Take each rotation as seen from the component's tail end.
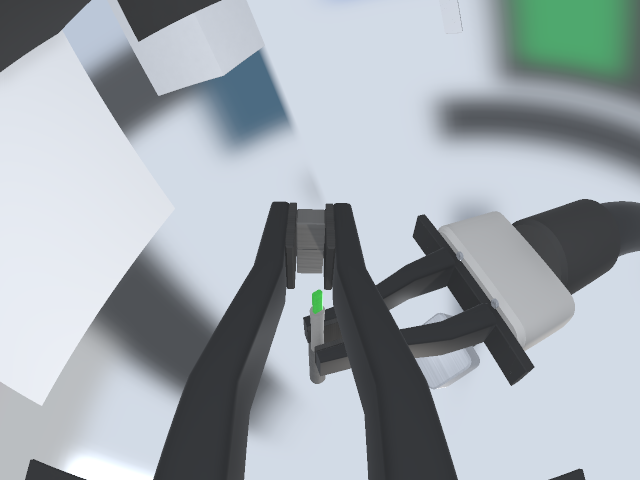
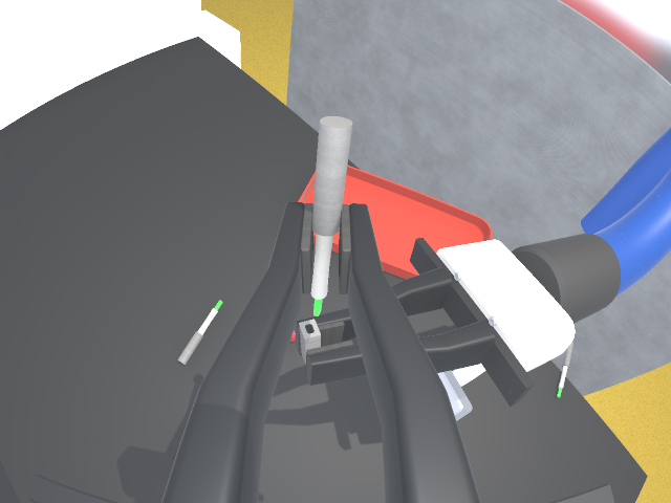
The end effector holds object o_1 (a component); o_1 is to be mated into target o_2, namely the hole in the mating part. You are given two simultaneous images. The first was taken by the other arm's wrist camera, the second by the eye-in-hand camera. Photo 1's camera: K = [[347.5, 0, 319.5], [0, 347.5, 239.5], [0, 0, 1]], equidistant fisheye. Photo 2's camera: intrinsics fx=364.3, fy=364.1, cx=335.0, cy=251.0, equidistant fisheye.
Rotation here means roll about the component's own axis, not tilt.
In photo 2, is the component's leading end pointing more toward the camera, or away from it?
Away

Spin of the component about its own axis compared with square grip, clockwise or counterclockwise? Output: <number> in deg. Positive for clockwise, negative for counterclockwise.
18

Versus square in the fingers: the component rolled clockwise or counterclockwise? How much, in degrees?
Clockwise, 18°
